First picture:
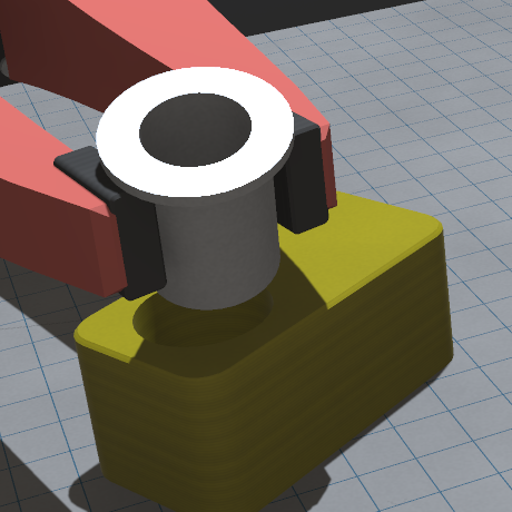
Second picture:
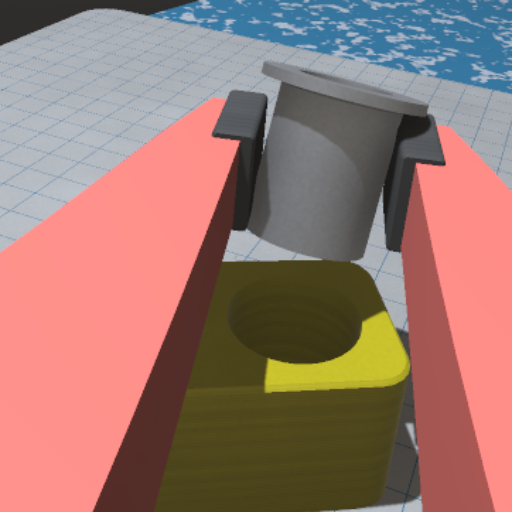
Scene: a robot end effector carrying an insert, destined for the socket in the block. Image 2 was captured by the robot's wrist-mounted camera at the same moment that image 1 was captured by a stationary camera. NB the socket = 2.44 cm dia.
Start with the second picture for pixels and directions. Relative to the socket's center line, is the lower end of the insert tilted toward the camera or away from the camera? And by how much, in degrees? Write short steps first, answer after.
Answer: If it were straight, the insert would be seen about 58° from end-on
It's seen about 76° from end-on
Its top leans 76 - 58 = 18° away from the camera, so its lower end points toward the camera
=> toward, 18°
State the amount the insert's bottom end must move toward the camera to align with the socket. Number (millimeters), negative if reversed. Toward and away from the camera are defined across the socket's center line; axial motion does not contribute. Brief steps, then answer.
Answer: The second picture: lower end at (304, 237), socket at (294, 316)
The first picture: lower end at (213, 259), socket at (203, 310)
Let g be the gap along the axis, d the offset away from the second picture's camera, and s the offset to the right in the second picture
s ≈ -0.1 mm
In the second picture it looks 13.9 mm out along the axis: 0.79 g + 0.61 d = 13.9
In the first picture it looks 8.0 mm out along the axis: 0.88 g - 0.43 d - 0.2 s = 8.0
Solving: g = 12.4 mm, d = 6.8 mm
=> 6.8
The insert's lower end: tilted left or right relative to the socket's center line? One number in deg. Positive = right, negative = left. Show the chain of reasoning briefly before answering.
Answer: Lower end at (304, 237)
20 mm back along its center line: (332, 131)
If it were straight, that would be at (316, 138)
The difference has a component of 15.4 px right
At about 5.74 px/mm, that's 15.4 / 5.74 = 2.7 mm
Its top leans asin(2.7 / 20) = 8° that way, so its lower end points left
=> -8
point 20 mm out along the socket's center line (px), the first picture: (186, 206)
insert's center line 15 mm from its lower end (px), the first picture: (204, 195)
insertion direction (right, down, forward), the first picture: [0.08, 0.91, 0.41]
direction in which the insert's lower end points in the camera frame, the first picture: [-0.01, 0.73, 0.69]
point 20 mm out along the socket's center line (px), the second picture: (306, 221)
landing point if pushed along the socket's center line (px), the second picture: (297, 294)
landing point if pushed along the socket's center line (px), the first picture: (223, 324)
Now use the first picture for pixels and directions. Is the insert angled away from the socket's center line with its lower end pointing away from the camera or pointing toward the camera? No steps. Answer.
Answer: away
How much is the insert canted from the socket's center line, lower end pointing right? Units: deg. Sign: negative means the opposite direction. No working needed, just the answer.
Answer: -1
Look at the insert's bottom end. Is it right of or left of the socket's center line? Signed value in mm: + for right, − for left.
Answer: 3.0
